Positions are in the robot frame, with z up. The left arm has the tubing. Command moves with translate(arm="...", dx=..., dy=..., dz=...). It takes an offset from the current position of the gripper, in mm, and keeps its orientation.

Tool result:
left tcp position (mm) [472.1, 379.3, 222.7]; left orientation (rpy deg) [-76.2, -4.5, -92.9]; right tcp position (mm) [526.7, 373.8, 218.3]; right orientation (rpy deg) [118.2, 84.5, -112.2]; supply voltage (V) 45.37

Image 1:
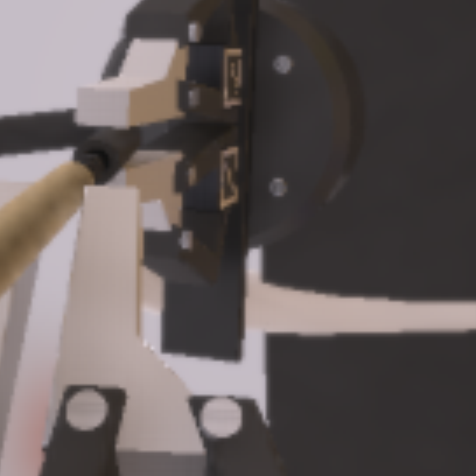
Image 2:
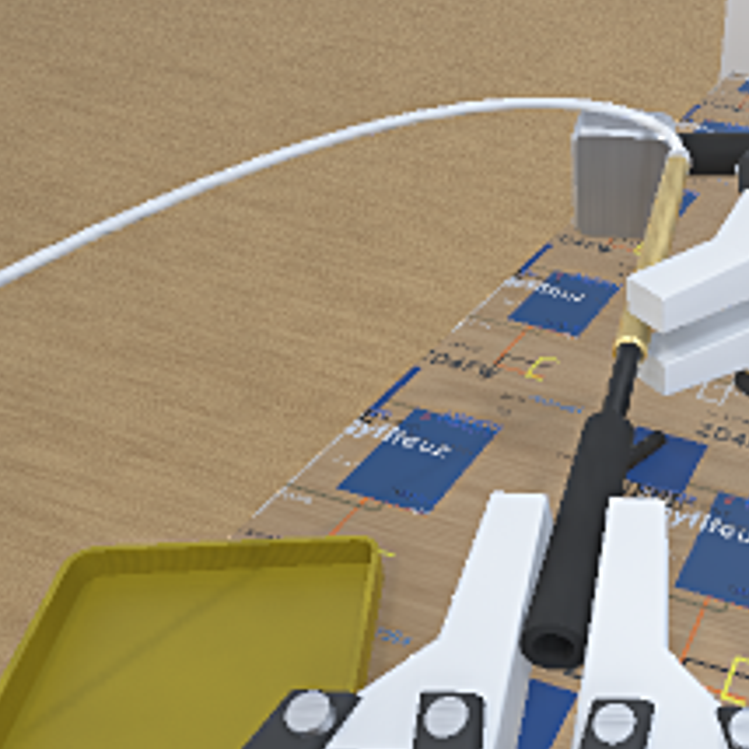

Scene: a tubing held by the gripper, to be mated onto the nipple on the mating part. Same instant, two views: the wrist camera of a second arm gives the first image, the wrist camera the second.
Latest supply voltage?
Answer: 45.37 V
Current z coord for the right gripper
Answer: 218.3 mm
